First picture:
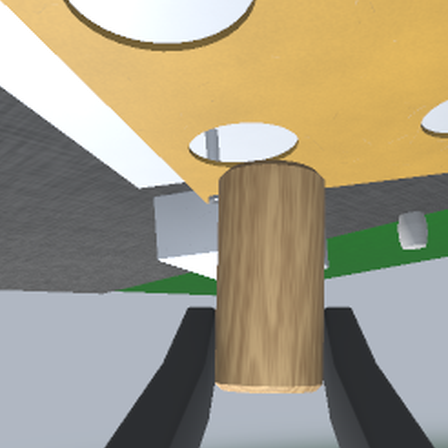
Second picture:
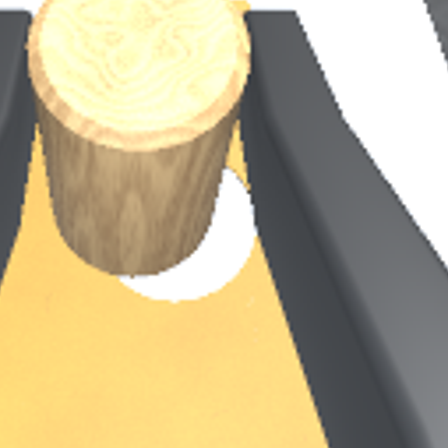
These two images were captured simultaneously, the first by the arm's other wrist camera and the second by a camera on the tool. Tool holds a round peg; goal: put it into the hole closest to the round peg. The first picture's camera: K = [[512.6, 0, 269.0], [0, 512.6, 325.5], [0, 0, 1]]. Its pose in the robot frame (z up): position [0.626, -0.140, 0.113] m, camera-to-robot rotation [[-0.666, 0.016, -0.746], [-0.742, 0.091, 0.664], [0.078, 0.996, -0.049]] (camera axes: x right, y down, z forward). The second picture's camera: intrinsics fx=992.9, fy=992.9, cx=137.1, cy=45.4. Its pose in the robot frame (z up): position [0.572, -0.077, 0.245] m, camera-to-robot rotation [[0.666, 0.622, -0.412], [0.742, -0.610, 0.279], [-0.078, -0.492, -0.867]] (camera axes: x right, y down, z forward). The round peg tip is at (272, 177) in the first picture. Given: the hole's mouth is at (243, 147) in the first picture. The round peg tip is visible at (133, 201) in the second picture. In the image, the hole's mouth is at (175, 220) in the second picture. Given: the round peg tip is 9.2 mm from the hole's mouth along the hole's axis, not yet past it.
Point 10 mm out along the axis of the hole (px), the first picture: (246, 180)
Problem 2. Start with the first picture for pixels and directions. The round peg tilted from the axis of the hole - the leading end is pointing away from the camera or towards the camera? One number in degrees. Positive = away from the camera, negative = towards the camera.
0
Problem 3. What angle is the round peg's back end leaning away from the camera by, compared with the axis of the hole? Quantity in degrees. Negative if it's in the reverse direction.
0
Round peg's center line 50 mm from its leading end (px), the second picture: (137, 84)
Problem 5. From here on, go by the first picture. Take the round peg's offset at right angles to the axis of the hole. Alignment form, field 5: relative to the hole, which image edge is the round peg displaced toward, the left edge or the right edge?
Right edge
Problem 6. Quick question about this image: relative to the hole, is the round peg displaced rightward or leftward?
It's displaced rightward.
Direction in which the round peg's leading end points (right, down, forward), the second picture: [-0.02, 0.49, 0.87]
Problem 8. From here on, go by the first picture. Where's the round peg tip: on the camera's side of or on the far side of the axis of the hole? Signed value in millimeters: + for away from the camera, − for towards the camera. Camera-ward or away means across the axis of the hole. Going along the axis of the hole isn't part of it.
1.1
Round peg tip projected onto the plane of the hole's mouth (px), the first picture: (269, 146)
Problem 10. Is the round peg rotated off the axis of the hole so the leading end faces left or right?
Right
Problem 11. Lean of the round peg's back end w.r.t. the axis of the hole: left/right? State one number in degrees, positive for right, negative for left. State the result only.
-5
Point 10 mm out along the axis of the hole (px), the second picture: (172, 203)
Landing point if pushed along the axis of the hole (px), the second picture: (137, 217)
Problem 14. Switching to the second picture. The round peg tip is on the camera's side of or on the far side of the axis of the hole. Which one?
Far side
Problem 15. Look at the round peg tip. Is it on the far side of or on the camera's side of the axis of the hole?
Far side
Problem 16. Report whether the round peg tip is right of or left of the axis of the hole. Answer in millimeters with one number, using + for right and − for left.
-7.5
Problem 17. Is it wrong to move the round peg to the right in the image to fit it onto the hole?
No
